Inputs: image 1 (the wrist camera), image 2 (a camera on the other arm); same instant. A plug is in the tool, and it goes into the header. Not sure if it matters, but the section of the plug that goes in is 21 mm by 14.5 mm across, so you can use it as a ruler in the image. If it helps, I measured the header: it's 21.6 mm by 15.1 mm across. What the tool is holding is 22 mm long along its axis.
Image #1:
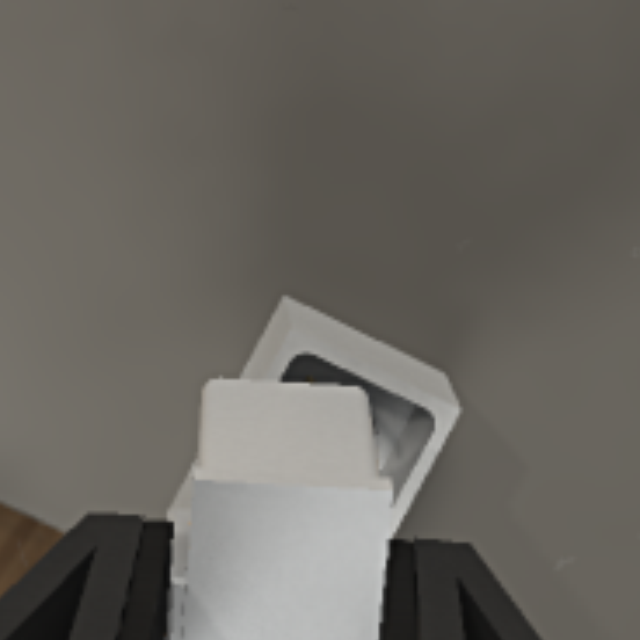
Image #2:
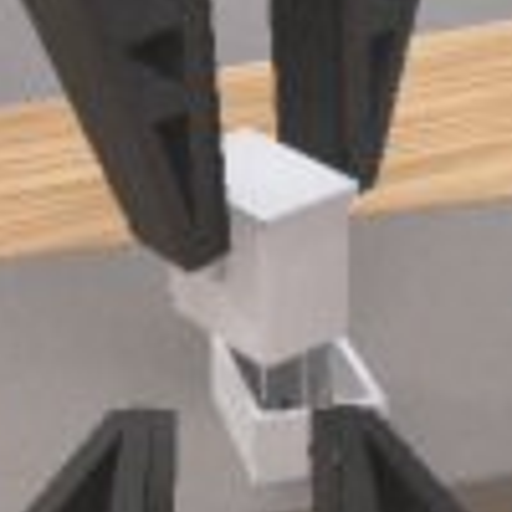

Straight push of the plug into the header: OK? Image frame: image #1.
Not yet. Tilt the plug's back end 3° to the right, pivoting on its leading end. Twist it 24° clockwise, as seen from its back end. Shift the plug 3.5 mm to the right and 3.2 mm further from the camera. Then guide it straight in.
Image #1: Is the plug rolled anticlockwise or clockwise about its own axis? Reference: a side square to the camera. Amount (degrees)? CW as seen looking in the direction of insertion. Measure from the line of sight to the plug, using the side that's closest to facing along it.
Clockwise, 6°
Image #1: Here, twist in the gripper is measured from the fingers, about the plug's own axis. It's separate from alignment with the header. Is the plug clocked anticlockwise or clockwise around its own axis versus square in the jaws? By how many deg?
0°
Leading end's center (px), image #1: (277, 494)
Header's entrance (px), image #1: (315, 483)
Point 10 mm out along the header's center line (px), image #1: (325, 530)
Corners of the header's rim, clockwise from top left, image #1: (297, 346), (442, 416), (332, 618), (187, 551)
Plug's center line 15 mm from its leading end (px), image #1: (280, 580)
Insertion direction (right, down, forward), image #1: [-0.10, -0.11, 0.99]
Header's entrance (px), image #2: (295, 367)
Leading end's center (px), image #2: (259, 318)
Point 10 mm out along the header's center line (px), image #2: (294, 300)
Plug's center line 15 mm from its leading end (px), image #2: (256, 218)
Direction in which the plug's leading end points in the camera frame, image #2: [0.04, 0.86, 0.51]
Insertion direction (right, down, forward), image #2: [0.03, 0.89, 0.45]
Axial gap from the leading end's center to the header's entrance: 7.8 mm
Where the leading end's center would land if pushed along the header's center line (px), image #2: (260, 370)
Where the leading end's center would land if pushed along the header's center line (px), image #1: (271, 459)
